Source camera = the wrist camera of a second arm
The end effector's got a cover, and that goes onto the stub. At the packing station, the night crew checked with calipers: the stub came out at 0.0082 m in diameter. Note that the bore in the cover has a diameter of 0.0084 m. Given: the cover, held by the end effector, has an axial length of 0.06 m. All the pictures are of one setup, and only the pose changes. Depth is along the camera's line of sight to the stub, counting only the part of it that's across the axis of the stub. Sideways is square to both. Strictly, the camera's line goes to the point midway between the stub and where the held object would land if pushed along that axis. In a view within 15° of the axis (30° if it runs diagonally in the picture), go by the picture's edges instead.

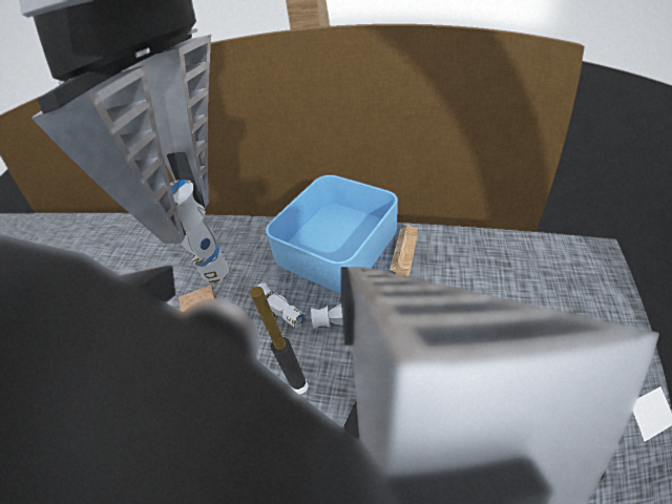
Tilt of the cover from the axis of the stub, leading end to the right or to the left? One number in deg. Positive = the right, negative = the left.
+2
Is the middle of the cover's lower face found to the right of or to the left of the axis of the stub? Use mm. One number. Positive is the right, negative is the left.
-17
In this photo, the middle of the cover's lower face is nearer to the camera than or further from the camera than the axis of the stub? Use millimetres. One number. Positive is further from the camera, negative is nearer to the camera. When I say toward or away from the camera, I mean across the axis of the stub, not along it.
+15
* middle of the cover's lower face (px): [215, 272]
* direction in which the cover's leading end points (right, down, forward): [0.12, 0.64, 0.76]
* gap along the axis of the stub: 14 mm

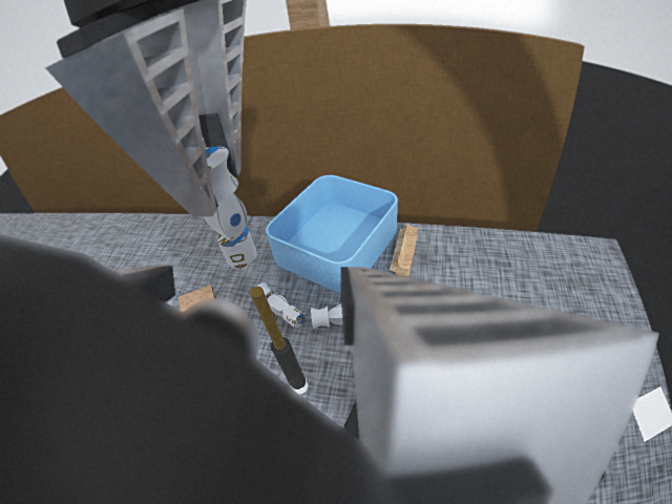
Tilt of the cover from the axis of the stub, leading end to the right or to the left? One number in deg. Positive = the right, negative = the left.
0
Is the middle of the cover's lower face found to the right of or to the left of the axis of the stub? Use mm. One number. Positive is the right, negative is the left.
0
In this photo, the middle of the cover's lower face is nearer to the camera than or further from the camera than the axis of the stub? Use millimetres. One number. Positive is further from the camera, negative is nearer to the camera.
0
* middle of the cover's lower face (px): [241, 257]
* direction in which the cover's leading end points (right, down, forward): [0.11, 0.69, 0.71]
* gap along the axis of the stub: 30 mm

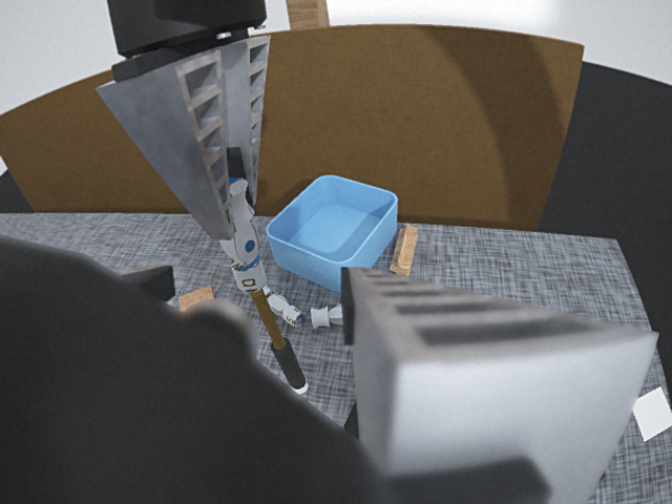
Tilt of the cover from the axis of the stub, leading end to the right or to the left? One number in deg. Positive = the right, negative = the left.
-5
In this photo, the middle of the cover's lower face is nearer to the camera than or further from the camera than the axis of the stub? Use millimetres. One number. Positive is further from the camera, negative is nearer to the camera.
-1
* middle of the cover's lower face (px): [252, 282]
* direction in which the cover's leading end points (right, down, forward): [0.08, 0.78, 0.62]
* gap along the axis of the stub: 10 mm

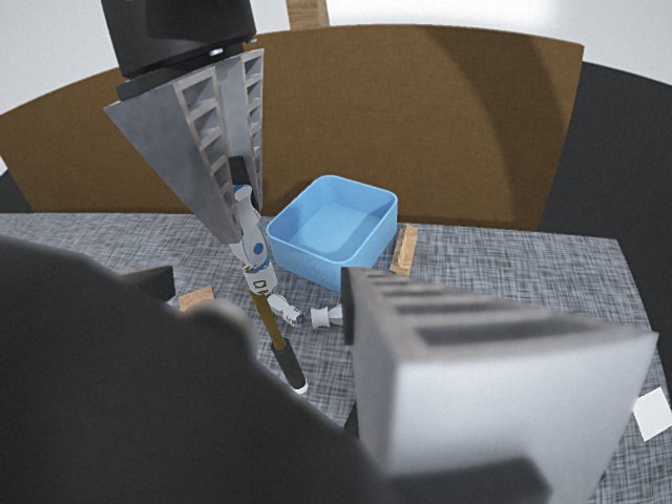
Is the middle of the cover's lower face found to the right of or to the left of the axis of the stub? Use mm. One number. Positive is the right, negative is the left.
+6
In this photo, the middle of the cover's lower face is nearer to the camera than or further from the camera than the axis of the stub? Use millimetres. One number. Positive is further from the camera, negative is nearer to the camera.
+1
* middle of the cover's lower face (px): [263, 284]
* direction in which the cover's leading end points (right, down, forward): [0.17, 0.79, 0.59]
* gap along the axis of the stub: 2 mm

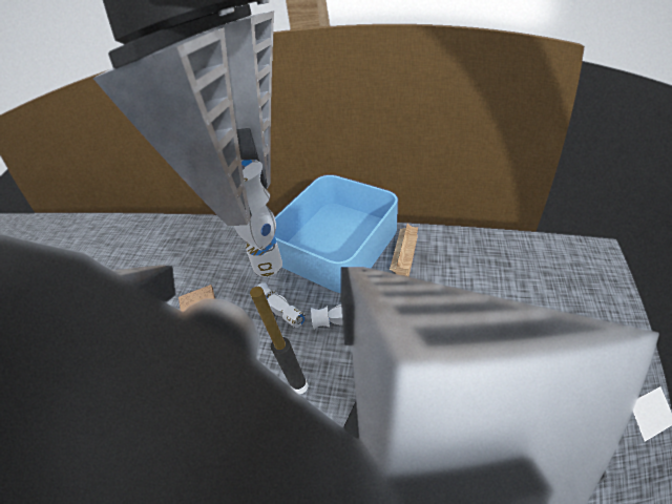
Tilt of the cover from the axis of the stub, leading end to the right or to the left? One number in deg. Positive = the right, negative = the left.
-1
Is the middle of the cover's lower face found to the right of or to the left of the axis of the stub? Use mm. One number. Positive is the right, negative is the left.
+11
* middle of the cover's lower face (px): [267, 266]
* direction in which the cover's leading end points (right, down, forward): [0.10, 0.72, 0.68]
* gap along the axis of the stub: 18 mm

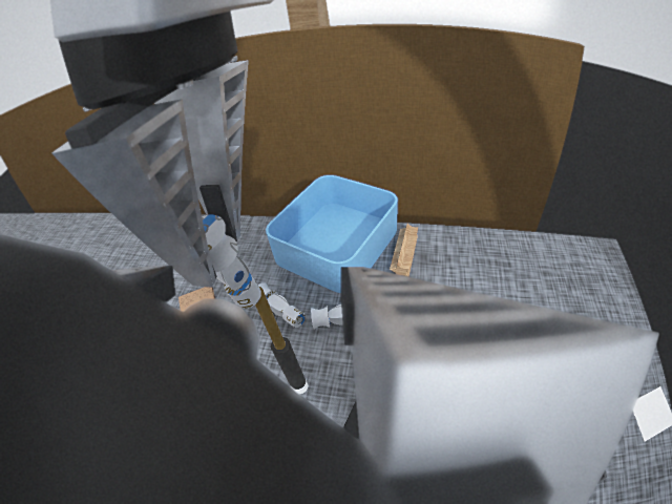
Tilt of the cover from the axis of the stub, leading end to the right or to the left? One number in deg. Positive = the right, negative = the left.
+6
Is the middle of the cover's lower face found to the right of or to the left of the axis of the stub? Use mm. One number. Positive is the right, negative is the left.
-6
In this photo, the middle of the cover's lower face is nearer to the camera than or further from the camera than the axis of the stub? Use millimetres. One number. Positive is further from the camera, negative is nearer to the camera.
-1
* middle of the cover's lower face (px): [247, 295]
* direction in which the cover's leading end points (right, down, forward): [0.14, 0.55, 0.82]
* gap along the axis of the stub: 2 mm

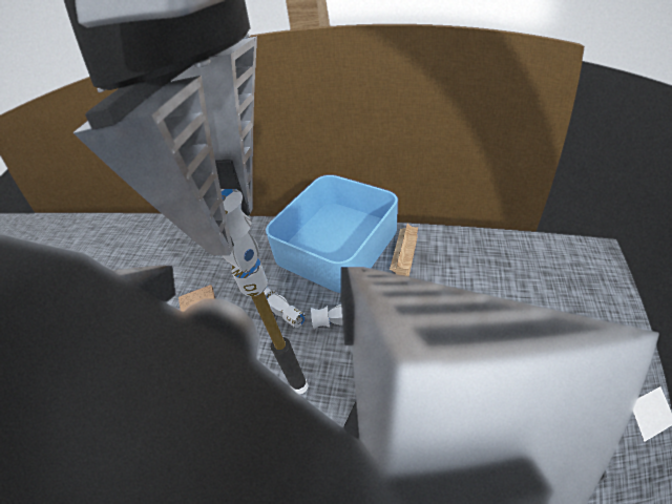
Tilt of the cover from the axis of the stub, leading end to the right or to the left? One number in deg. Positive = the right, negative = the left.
0
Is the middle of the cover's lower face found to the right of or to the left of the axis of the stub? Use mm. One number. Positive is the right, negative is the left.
0
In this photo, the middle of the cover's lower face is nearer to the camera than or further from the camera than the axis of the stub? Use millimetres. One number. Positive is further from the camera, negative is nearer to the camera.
0
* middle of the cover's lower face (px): [253, 285]
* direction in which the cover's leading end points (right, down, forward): [0.11, 0.69, 0.71]
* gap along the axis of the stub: 6 mm

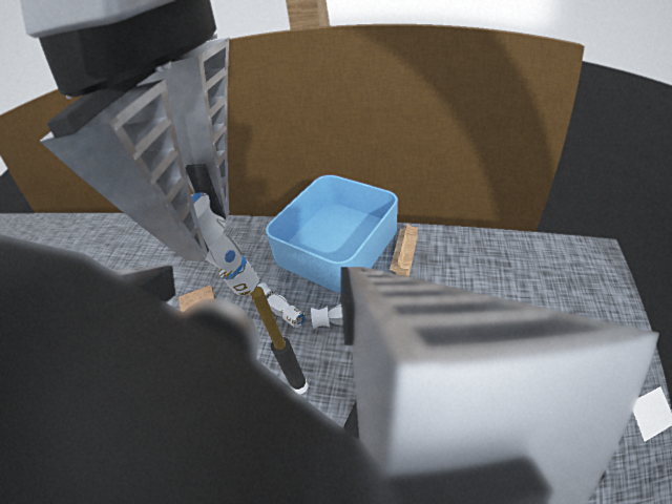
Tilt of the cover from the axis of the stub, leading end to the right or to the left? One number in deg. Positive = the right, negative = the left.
+10
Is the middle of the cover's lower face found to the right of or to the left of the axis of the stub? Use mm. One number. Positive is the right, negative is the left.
-4
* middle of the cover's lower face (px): [245, 283]
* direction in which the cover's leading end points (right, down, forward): [0.27, 0.61, 0.74]
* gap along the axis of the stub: 10 mm
